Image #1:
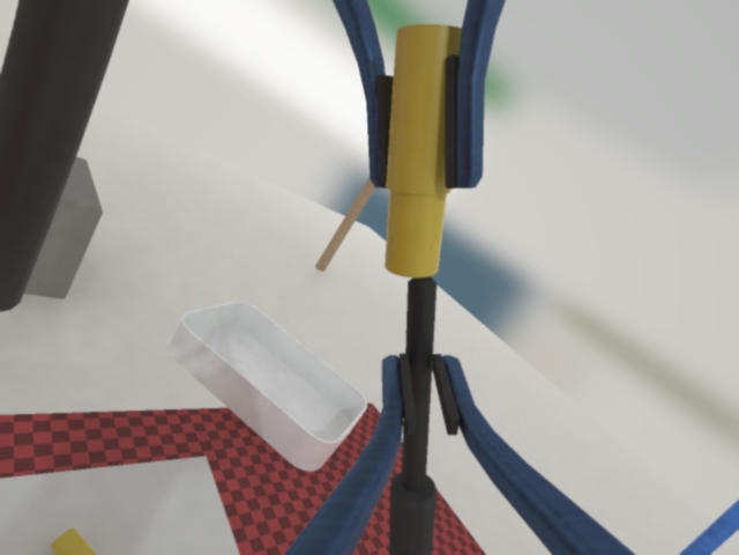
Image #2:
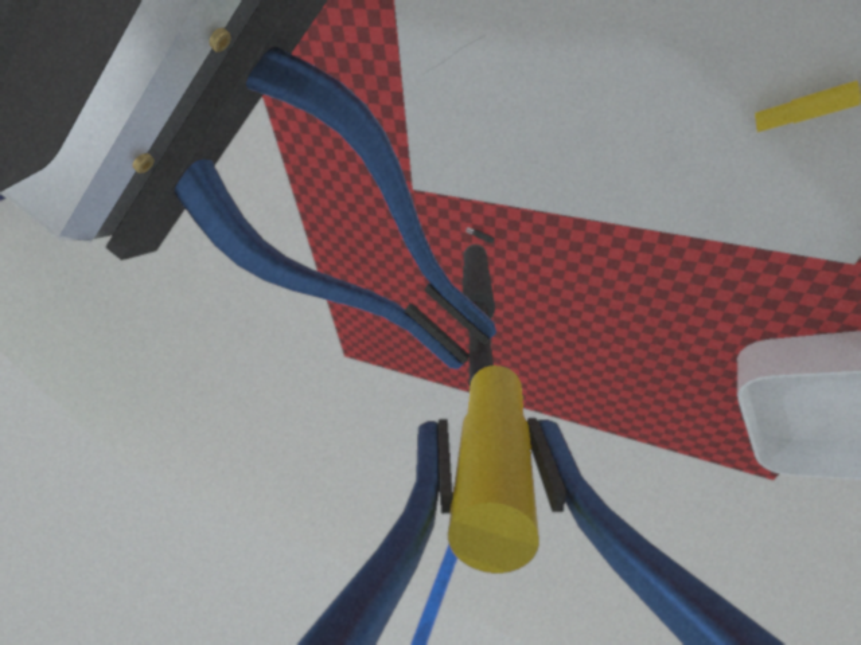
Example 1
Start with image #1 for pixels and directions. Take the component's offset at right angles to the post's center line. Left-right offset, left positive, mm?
2.7 mm
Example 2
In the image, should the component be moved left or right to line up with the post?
Right
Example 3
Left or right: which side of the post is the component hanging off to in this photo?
left
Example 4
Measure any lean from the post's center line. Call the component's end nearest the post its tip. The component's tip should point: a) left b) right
b
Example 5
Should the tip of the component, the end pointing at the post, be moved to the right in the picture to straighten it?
Yes
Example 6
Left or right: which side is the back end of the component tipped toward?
Right
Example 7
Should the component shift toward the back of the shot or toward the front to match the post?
Toward the front
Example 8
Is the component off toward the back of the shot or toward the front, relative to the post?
Toward the back
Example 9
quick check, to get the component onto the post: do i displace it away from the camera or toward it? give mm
toward the camera, 1.7 mm
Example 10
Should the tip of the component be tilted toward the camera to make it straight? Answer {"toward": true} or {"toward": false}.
{"toward": true}
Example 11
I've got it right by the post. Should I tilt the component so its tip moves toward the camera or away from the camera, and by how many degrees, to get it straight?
Tip toward the camera, 2°
